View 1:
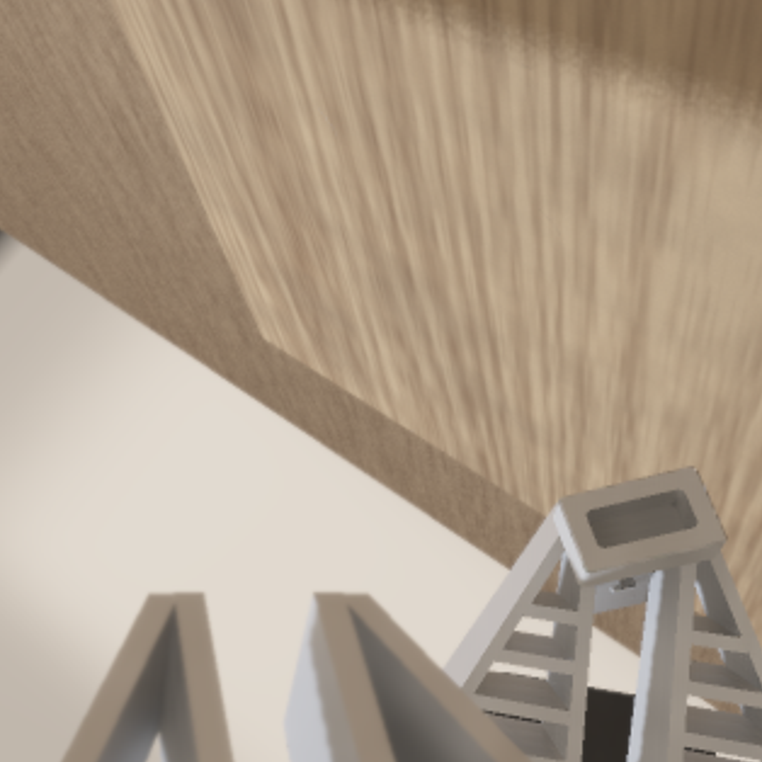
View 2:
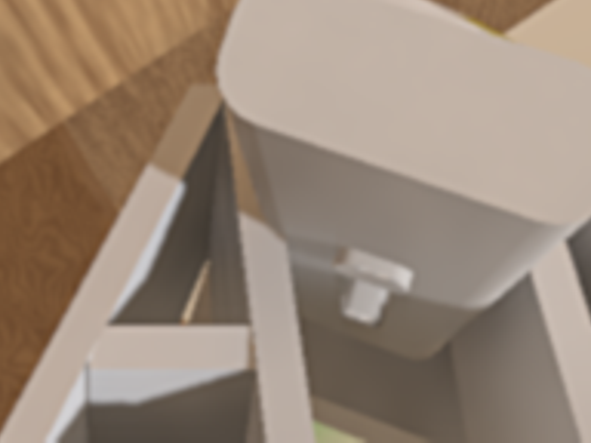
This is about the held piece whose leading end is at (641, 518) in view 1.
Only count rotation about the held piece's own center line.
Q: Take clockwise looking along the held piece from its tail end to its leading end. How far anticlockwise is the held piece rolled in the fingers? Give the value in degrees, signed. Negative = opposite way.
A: -22
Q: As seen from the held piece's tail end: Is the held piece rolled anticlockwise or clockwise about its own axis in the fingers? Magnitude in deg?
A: Clockwise, 22°
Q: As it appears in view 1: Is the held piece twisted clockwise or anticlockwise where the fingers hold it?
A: Anticlockwise
